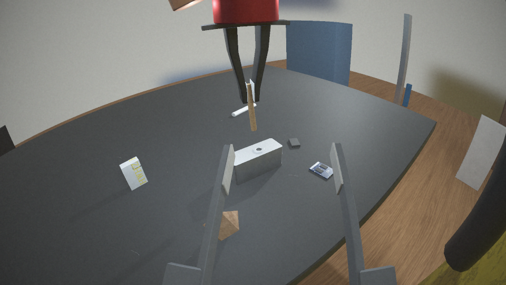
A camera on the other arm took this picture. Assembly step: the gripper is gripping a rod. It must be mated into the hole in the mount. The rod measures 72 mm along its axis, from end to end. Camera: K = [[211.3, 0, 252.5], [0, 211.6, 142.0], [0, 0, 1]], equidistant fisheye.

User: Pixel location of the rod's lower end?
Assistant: [254, 130]

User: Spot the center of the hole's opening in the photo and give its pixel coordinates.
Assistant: [258, 148]

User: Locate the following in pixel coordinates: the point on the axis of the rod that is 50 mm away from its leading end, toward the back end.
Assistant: [249, 98]

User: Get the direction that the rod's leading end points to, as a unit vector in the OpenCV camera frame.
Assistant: [0.12, 0.88, 0.46]

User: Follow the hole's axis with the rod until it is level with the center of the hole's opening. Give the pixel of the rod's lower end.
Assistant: [255, 148]

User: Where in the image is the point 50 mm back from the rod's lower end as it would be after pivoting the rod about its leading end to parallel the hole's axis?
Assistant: [252, 99]

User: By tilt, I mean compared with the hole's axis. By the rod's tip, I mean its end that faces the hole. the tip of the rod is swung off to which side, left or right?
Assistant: right

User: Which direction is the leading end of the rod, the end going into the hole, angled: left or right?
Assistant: right

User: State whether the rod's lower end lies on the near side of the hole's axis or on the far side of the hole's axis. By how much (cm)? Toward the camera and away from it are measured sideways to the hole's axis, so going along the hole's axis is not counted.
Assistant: Can't tell exactly from this view: probably between 0.90 cm to the near side and 0.40 cm to the far side. I'd look again from closer, or from another side.

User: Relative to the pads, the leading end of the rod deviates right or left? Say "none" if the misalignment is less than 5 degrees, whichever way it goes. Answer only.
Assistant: none

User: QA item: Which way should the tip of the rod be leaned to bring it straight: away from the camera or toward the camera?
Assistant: The tip should be leaned 4.7° away from the camera.
